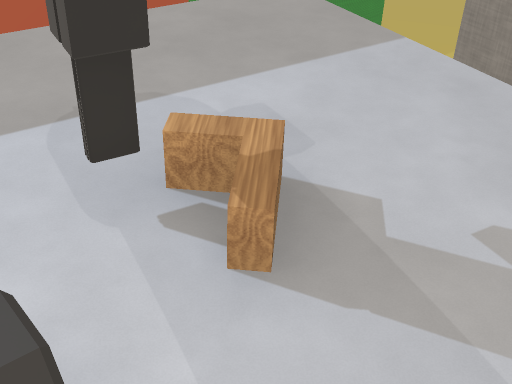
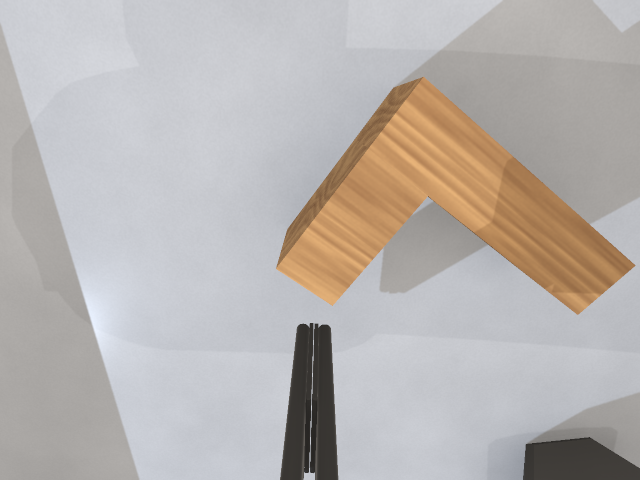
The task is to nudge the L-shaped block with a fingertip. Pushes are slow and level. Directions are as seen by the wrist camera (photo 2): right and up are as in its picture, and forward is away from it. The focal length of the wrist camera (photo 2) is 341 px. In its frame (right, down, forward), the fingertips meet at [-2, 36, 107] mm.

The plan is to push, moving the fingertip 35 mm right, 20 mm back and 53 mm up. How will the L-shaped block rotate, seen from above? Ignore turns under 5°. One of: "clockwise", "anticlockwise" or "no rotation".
clockwise

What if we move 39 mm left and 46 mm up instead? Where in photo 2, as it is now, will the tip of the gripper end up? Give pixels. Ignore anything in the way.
[188, 208]

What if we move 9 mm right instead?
[343, 355]

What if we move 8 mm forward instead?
[313, 347]
